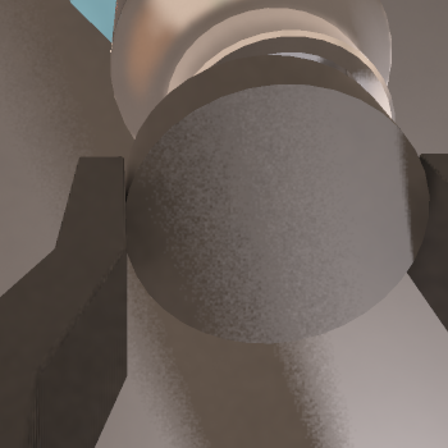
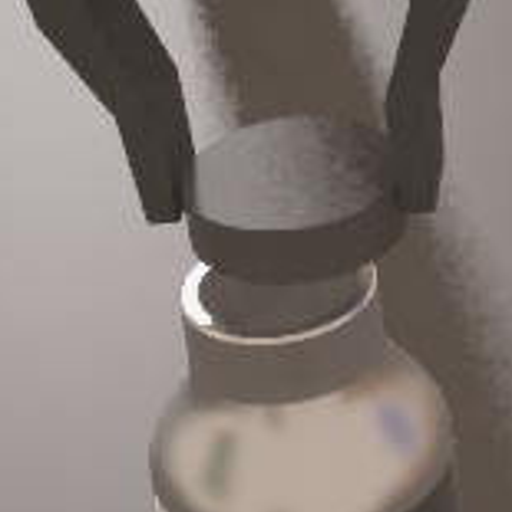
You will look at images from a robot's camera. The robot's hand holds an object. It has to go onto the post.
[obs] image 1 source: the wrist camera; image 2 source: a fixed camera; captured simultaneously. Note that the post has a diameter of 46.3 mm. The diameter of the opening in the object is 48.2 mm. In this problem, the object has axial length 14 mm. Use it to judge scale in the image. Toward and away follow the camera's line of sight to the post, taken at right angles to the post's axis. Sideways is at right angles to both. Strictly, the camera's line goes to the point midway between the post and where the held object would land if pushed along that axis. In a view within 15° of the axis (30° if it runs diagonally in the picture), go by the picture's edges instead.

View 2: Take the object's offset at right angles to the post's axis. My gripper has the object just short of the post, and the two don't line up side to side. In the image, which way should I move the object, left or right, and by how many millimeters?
Left, 7.0 mm
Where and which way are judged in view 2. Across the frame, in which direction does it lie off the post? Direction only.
right
